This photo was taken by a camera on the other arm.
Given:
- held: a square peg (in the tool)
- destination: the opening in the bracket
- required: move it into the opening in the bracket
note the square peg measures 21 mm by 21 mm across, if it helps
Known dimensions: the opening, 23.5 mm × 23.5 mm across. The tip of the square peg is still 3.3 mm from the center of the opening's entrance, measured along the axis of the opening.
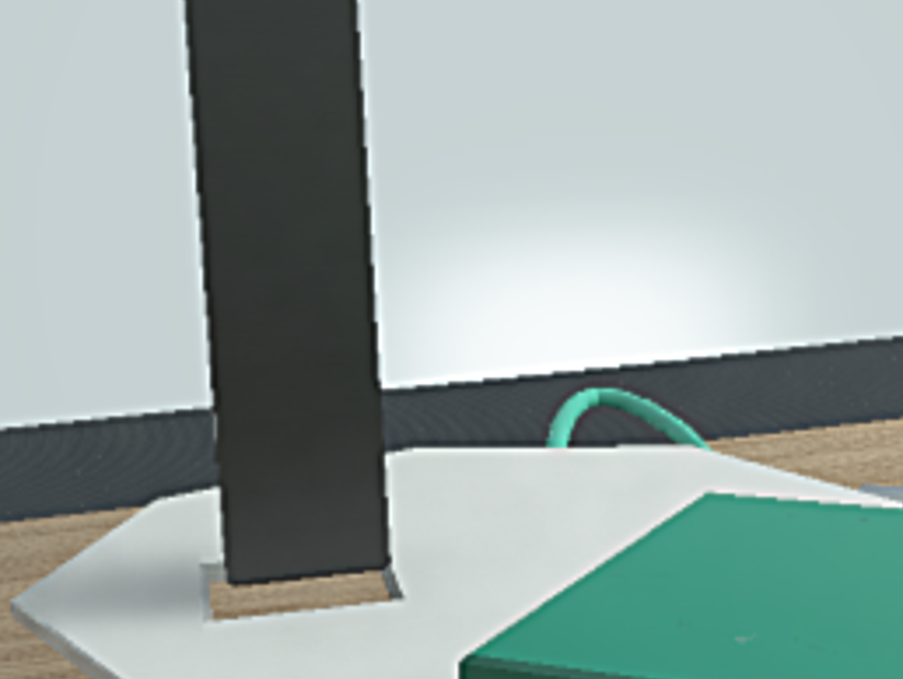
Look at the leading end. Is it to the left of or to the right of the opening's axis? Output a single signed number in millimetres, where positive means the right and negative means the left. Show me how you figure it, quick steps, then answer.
Leading end at [304, 558], opening at [298, 581]
Gap along the axis ≈ 3.3 mm
Pushed straight in, it lands at [305, 581]
Its miss has a component of 7.3 px to the right
Scale that way ≈ 7.56 px/mm
Offset = 7.3 / 7.56 = 1.0 mm
So: 1.0
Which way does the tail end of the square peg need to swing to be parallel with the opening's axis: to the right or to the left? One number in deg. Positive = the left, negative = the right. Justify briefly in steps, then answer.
Leading end at [304, 558]
50 mm back along its center line: [279, 185]
If it were straight, that would be at [279, 185]
The difference has a component of 0.0 px to the right
At about 7.77 px/mm, that's 0.0 / 7.77 = 0.0 mm
Its tail end leans asin(0.0 / 50) = 0° that way
So: 0
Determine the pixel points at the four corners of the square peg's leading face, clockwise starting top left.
[229, 546], [367, 531], [383, 571], [234, 587]
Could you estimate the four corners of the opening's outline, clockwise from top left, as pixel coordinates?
[207, 565], [375, 547], [396, 598], [211, 618]
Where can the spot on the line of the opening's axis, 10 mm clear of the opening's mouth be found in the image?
[293, 508]
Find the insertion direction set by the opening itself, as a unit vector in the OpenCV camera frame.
[0.05, 0.99, 0.12]
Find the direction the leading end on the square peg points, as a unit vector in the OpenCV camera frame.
[0.05, 0.99, 0.12]
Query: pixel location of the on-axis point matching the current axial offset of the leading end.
[296, 557]
